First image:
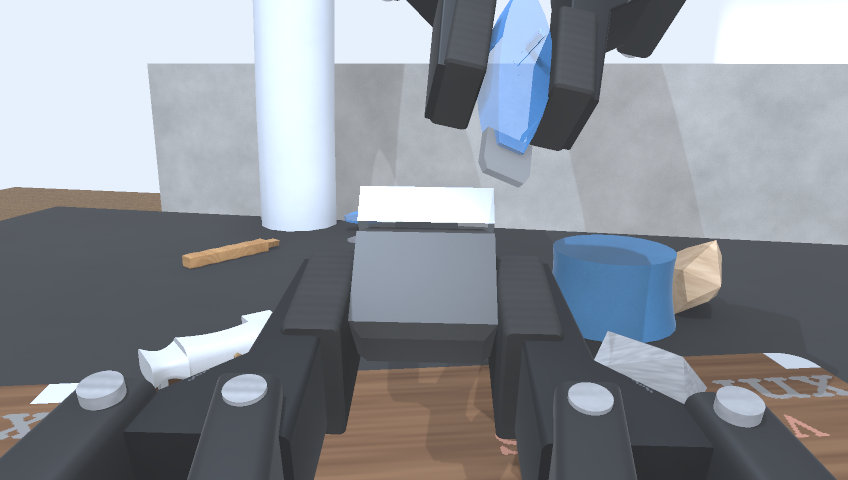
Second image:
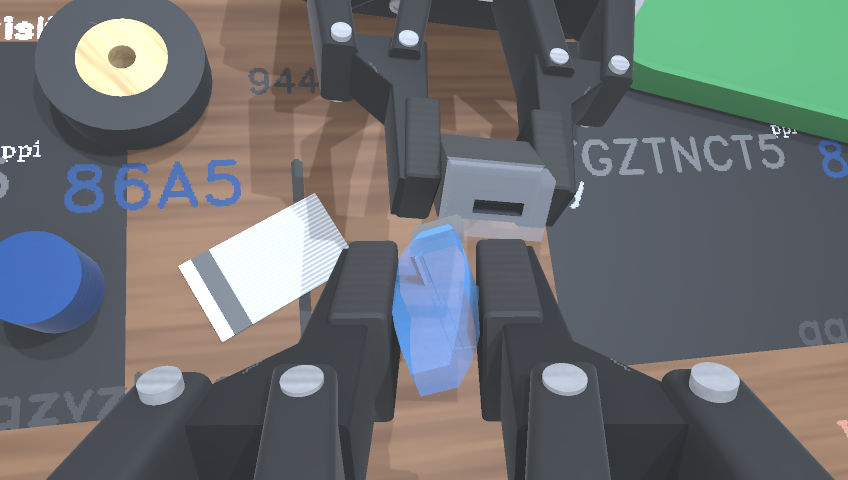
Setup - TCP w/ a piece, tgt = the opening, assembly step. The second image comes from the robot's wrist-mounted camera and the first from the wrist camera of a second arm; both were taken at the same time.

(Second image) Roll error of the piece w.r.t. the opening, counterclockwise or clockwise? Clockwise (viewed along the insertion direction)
Counterclockwise

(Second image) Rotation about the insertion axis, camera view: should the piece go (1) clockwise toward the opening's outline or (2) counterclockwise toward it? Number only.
1

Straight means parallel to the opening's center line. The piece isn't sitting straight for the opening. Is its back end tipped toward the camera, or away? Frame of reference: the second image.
Toward

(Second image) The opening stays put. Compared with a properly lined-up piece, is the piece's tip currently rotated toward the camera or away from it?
The tip is rotated 3° away from the camera.

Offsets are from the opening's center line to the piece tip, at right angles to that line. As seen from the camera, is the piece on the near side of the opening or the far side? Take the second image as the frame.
near

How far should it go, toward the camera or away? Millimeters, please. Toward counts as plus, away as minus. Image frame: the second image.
-5.0 mm

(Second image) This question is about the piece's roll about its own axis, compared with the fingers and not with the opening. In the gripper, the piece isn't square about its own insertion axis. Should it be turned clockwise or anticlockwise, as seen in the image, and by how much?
clockwise, 17°

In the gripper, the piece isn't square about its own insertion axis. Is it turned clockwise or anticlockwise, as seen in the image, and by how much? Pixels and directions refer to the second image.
anticlockwise, 17°

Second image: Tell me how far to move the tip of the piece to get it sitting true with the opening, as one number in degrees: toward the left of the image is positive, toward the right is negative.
6°

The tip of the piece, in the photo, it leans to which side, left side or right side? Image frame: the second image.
right

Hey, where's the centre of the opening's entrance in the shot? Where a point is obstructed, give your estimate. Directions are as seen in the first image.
[427, 209]

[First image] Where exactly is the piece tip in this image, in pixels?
[503, 178]

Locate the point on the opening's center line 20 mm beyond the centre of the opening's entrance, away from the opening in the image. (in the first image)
[430, 114]

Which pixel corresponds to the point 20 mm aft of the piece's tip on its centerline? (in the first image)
[513, 89]

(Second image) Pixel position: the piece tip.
[438, 223]

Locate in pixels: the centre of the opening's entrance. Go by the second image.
[498, 208]

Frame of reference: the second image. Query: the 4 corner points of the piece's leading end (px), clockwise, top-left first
[418, 225], [455, 214], [458, 221], [420, 232]

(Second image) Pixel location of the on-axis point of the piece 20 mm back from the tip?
[437, 280]

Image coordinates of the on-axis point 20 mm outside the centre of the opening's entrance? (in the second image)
[522, 259]

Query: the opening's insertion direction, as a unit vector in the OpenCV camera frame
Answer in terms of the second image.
[-0.10, -0.47, 0.88]

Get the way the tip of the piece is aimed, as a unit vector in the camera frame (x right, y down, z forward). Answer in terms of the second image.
[0.03, -0.46, 0.89]

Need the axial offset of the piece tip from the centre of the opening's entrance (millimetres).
7.1

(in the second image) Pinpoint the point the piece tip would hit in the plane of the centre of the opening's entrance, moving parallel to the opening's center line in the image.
[433, 207]

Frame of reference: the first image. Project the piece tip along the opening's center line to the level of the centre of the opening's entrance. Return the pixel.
[504, 214]

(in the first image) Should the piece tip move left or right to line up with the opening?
Left

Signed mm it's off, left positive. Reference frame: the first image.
-12.5 mm

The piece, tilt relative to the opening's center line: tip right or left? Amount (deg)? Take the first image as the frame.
7° left

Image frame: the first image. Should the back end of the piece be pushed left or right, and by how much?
Left, 7°
